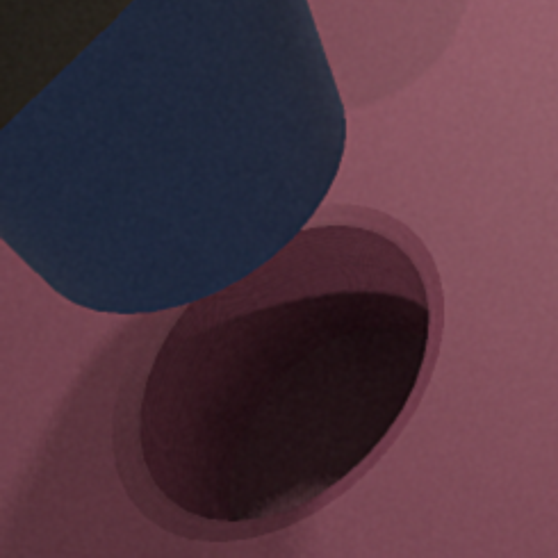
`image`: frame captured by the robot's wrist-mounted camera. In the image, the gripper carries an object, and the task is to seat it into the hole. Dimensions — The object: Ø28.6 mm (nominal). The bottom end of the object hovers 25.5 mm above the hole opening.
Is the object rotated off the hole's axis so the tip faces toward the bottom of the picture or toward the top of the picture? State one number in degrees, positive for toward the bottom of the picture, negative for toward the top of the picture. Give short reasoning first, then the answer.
Tip at [203, 173]
20 mm back along its center line: [146, 79]
If it were straight, that would be at [146, 79]
The difference has a component of 0.0 px toward the bottom of the picture
At about 11.47 px/mm, that's 0.0 / 11.47 = 0.0 mm
Its back end leans asin(0.0 / 20) = 0° that way
=> 0
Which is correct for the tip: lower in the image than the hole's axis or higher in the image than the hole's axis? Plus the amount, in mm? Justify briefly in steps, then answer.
Tip at [203, 173], hole at [289, 352]
Gap along the axis ≈ 25.5 mm
Pushed straight in, it lands at [258, 264]
Its miss has a component of 91.0 px toward the top of the picture
Scale that way ≈ 9.8 px/mm
Offset = 91.0 / 9.8 = 9.3 mm
=> higher, 9.3 mm
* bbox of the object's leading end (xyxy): [62, 71, 328, 298]
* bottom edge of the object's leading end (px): [137, 298]
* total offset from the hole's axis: 12.2 mm
